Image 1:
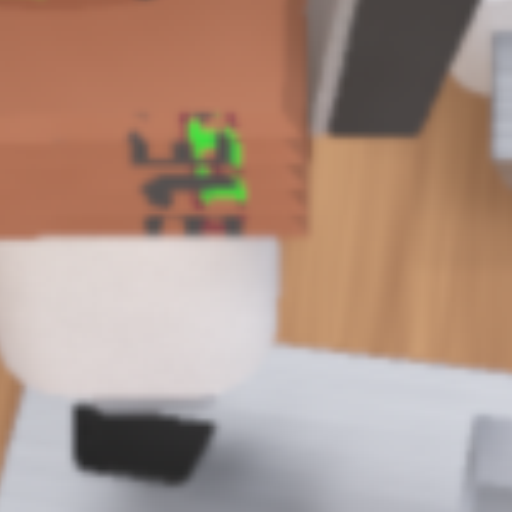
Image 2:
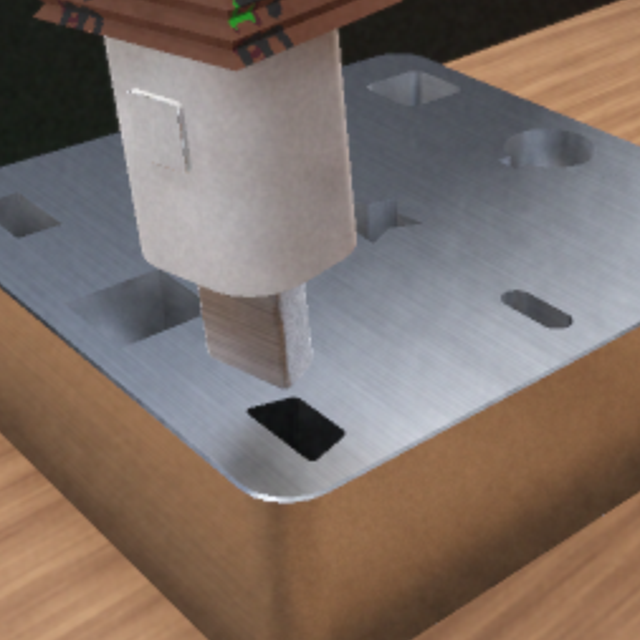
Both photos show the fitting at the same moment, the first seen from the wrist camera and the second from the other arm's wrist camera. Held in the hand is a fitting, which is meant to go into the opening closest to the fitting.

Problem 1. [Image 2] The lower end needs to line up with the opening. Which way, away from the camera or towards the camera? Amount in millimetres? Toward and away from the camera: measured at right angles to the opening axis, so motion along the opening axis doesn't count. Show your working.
Image 2: lower end at (265, 360), opening at (299, 424)
Image 1: lower end at (156, 380), opening at (136, 445)
Let g be the gap along the axis, d the offset away from image 2's camera, and s the offset to the right in image 2
s ≈ -4.5 mm
In image 2 it looks 9.7 mm out along the axis: 0.81 g + 0.59 d + 0.01 s = 9.7
In image 1 it looks 5.7 mm out along the axis: 0.43 g - 0.83 d - 0.35 s = 5.7
Solving: g = 11.4 mm, d = 0.9 mm
Final answer: Towards, 0.9 mm

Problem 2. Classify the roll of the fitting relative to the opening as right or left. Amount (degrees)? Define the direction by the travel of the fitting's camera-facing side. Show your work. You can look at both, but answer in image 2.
Across its lower end, its midline runs from (246, 373) to (283, 349)
Matched to the opening, that would run from (243, 371) to (286, 350)
So it's rolled about 10° right
Final answer: Right, 10°
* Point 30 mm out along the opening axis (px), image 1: (88, 324)
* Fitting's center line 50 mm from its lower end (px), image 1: (99, 116)
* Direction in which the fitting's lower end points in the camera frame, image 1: [0.14, 0.48, 0.87]
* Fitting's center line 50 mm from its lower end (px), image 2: (222, 37)
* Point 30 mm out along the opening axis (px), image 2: (291, 251)
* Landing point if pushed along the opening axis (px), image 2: (269, 423)
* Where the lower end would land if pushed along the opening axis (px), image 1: (171, 423)

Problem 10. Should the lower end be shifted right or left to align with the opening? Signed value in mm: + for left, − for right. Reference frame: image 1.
4.5

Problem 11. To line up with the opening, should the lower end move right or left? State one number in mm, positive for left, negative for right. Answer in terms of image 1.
4.5
